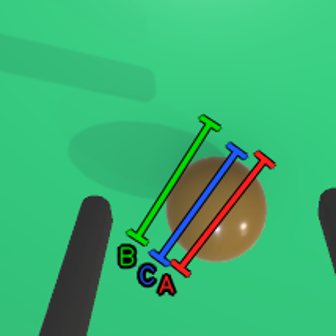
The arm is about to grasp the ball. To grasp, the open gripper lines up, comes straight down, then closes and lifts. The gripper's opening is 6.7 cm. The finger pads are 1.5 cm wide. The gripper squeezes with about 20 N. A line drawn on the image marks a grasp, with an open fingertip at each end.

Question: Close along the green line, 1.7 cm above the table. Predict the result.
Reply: A finger catches its edge, and pushes it aside.
